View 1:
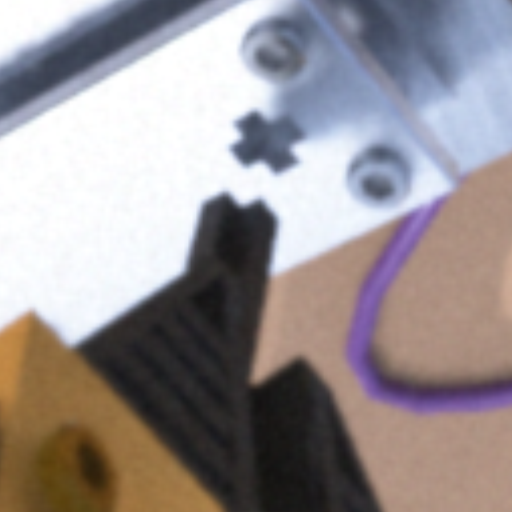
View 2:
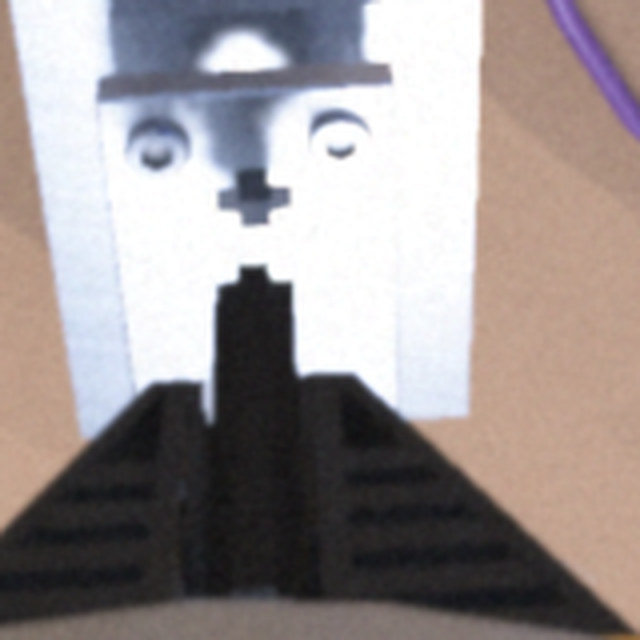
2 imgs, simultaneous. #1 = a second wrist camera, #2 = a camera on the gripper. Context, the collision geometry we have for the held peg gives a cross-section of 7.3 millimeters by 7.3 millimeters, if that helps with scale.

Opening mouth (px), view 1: [265, 142]
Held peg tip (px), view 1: [238, 223]
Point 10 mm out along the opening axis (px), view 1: [250, 215]
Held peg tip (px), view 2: [255, 291]
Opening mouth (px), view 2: [253, 199]
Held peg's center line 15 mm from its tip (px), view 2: [255, 438]
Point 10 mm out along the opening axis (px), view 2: [254, 278]
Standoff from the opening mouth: 10 mm
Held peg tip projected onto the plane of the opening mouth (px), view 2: [255, 209]
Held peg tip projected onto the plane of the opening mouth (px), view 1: [254, 148]
